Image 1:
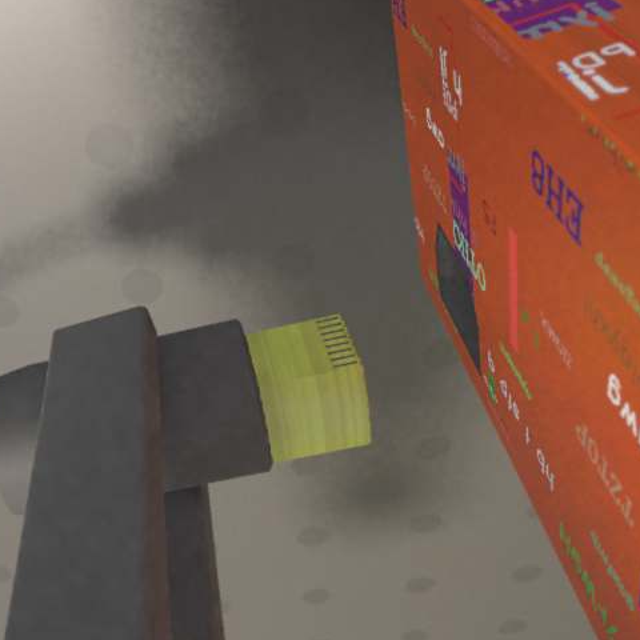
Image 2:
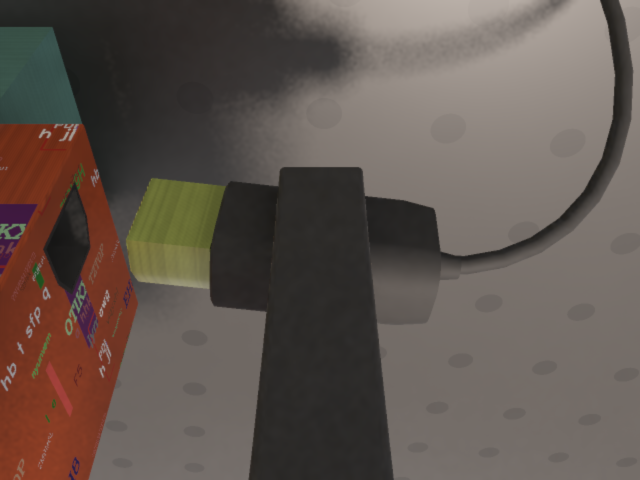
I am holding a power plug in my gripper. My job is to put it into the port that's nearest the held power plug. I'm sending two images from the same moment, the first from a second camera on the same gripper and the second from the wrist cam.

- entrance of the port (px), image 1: (456,292)
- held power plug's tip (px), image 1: (353,372)
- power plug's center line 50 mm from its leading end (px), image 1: (44,437)
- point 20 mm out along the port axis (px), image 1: (321,327)
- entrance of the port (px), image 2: (71,243)
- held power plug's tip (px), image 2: (142,233)
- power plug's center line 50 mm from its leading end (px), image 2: (396,261)
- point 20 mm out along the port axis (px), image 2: (167,243)
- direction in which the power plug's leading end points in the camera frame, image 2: [-0.99, -0.11, -0.03]
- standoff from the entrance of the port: 17.0 mm
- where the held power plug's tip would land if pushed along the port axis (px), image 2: (55,233)
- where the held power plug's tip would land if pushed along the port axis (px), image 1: (467,344)

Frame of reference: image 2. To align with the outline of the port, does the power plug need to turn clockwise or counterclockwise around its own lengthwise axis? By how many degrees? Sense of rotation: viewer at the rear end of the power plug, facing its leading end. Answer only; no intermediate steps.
0 degrees

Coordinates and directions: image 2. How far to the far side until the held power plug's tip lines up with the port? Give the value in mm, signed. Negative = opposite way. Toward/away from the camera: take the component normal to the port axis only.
7.8

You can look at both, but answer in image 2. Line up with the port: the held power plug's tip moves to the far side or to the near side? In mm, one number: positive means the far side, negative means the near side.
7.8

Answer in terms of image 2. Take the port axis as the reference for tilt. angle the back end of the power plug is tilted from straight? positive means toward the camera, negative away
-2°

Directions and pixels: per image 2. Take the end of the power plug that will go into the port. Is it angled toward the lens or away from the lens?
Toward the lens

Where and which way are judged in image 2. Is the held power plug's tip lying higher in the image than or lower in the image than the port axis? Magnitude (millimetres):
higher, 1.8 mm

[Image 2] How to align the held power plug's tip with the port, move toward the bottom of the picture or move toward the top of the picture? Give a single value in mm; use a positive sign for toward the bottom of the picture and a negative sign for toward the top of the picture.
1.8
